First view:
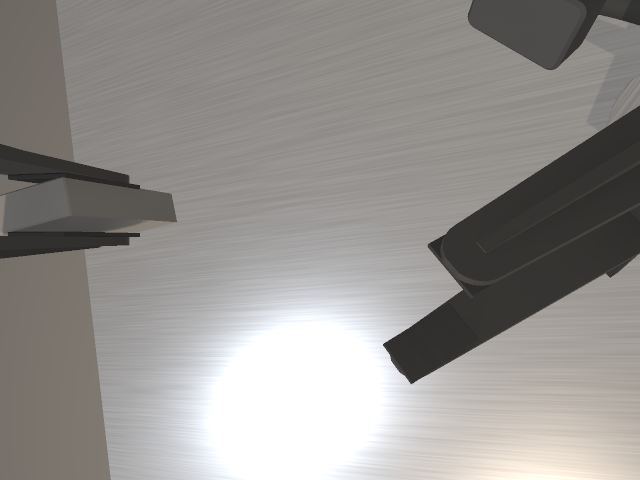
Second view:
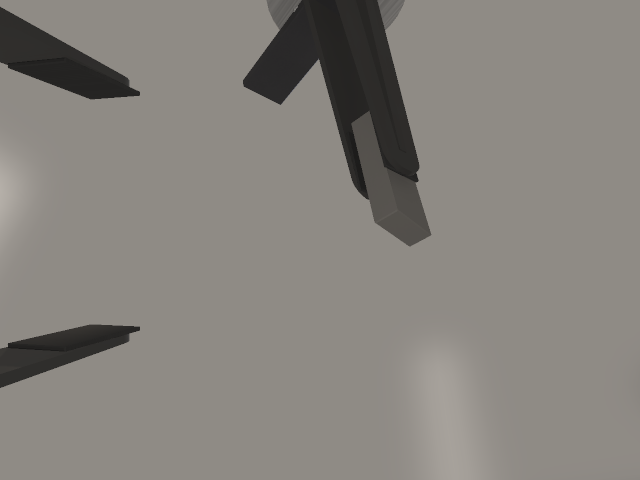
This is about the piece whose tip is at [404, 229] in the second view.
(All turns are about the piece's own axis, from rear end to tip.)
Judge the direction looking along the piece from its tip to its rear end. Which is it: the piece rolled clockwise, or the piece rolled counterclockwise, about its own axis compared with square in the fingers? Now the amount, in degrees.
clockwise, 13 deg

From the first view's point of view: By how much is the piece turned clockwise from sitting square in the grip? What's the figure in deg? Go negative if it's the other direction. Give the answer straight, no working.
-13

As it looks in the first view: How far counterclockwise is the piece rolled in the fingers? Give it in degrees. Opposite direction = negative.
13

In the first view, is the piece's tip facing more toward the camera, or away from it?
away

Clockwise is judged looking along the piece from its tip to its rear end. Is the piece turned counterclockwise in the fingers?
no
